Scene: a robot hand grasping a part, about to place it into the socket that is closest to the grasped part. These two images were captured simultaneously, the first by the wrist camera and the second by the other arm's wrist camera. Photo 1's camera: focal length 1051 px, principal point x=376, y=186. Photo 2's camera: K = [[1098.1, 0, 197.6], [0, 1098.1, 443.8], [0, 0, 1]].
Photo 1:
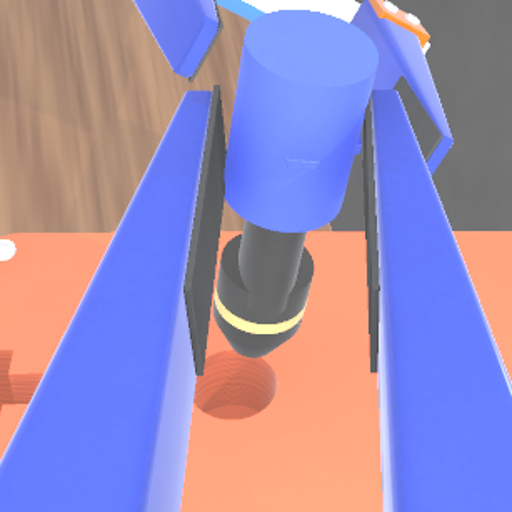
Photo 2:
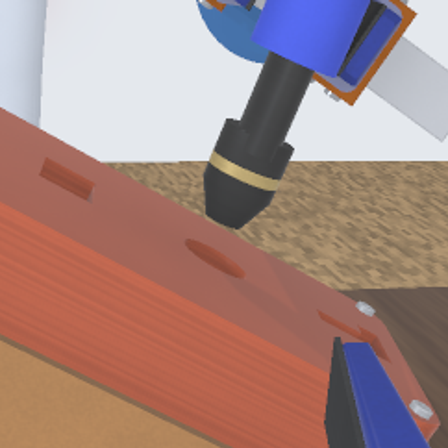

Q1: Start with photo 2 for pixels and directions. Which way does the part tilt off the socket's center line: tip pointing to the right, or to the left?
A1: Right

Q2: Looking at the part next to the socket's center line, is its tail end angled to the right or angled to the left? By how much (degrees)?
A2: 7° left

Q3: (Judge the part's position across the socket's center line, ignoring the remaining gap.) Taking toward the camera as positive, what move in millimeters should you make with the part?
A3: -3.0 mm
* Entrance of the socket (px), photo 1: x=232, y=384
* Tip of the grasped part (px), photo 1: x=252, y=339
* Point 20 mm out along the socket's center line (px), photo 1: x=233, y=297
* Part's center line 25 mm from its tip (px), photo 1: x=275, y=225
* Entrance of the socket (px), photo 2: x=215, y=258
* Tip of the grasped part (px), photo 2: x=223, y=220
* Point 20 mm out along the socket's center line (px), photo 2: x=268, y=168
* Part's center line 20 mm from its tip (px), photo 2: x=266, y=120
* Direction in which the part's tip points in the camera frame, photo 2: [-0.39, 0.84, 0.38]
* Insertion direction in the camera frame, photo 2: [-0.49, 0.79, 0.37]
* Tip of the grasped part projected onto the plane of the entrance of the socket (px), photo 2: x=203, y=255
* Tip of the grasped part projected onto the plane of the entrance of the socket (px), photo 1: x=251, y=371
